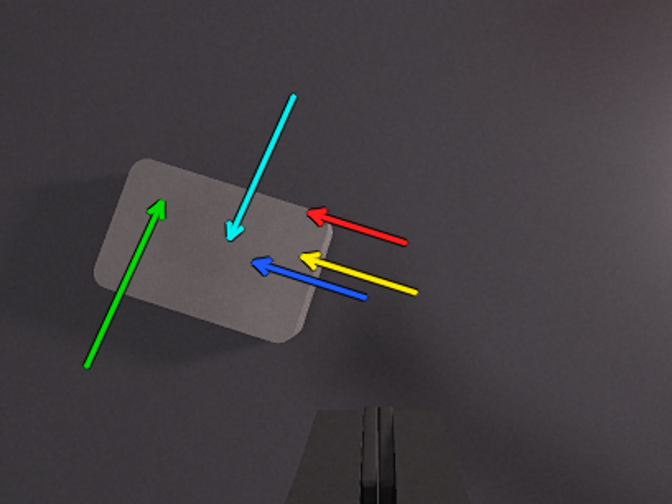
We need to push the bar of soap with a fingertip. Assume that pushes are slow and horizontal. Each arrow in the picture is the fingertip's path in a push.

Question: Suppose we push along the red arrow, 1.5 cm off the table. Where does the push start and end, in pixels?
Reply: From [404, 242] to [310, 213]

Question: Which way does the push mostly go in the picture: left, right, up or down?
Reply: left

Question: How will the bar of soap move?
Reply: It slides, and turns counterclockwise by about 10° (seen from above).
